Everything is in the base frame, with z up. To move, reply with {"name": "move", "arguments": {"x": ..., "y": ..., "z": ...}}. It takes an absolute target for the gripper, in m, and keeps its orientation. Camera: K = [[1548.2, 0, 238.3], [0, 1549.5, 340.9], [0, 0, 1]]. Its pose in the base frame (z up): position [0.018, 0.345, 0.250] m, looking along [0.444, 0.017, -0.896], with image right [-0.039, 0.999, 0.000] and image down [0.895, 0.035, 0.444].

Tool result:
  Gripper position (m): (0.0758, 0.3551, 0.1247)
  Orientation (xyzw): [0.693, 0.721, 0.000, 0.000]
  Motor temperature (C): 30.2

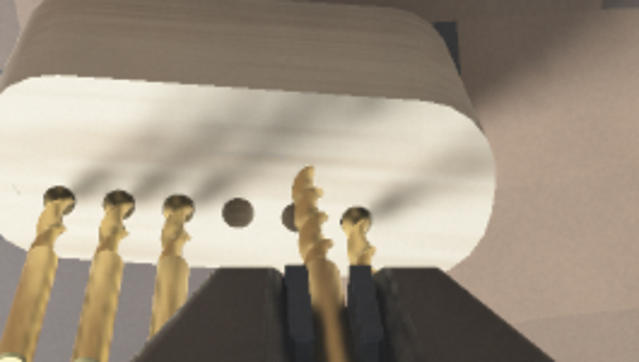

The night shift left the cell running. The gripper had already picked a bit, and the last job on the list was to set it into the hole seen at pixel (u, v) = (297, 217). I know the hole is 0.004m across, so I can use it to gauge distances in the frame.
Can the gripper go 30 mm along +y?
{"name": "move", "arguments": {"x": 0.0758, "y": 0.3851, "z": 0.1247}}
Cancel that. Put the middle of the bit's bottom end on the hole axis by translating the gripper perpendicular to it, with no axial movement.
{"name": "move", "arguments": {"x": 0.0844, "y": 0.3550, "z": 0.1247}}
